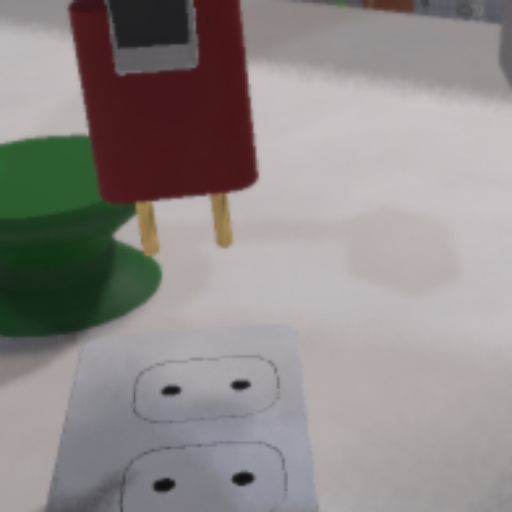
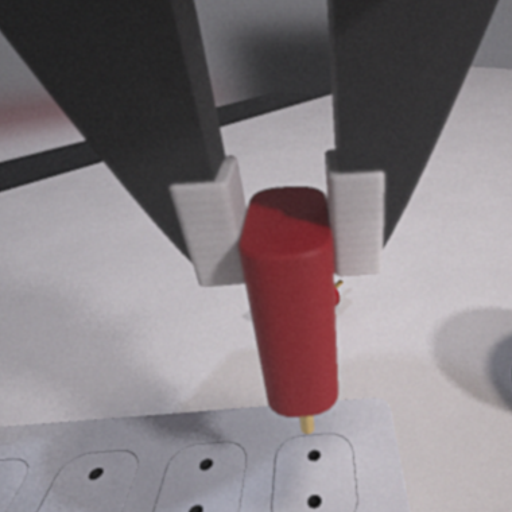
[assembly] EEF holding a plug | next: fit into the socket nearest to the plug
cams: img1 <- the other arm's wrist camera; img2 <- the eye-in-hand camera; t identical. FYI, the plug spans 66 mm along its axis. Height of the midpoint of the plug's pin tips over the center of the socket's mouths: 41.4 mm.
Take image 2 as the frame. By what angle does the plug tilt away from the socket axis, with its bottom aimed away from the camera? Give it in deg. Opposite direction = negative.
-1
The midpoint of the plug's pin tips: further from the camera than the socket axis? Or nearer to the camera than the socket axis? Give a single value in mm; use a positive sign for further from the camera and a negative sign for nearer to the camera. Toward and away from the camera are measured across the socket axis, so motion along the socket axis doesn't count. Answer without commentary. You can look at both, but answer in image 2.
0
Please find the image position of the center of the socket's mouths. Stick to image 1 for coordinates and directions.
[205, 387]
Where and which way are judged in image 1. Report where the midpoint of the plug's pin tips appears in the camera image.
[188, 249]
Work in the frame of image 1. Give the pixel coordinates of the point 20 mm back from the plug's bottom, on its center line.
[178, 176]
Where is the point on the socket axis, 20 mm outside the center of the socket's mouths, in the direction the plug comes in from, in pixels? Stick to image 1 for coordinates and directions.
[198, 323]
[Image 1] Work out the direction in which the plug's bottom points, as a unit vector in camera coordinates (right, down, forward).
[0.08, 0.90, 0.42]
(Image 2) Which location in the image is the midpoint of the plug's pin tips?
[307, 405]
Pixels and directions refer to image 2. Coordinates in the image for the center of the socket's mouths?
[314, 477]
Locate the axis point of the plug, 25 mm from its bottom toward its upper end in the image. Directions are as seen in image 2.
[301, 347]
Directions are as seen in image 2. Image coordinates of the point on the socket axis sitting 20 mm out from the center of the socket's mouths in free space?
[309, 446]
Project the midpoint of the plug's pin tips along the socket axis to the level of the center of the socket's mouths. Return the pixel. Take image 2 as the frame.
[317, 475]
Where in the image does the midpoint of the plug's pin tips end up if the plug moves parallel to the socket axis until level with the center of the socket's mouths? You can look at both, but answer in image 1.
[203, 385]
